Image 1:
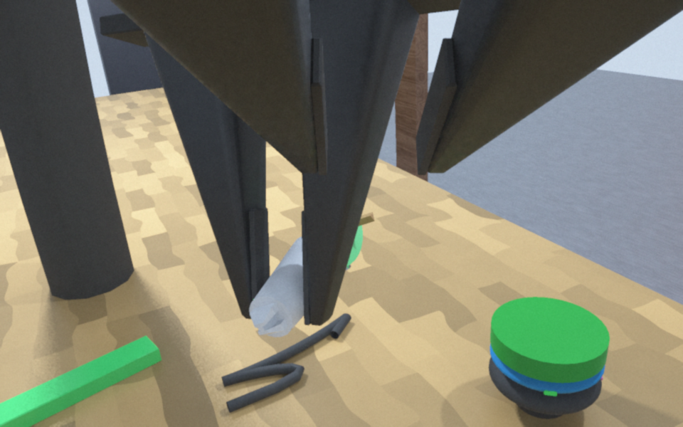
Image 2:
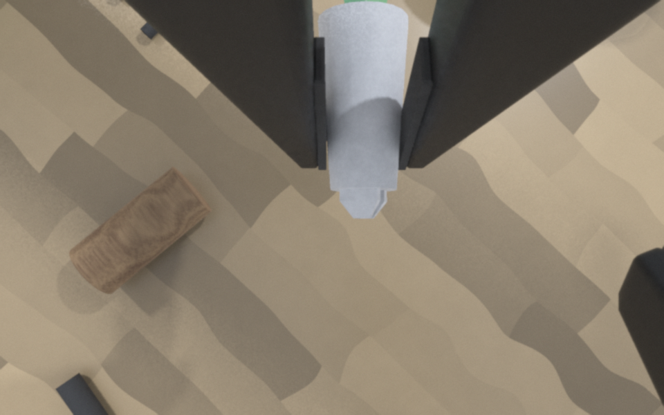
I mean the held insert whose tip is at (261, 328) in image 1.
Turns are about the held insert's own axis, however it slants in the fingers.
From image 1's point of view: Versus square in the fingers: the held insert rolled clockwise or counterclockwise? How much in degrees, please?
counterclockwise, 19°
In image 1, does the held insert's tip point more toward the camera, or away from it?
toward
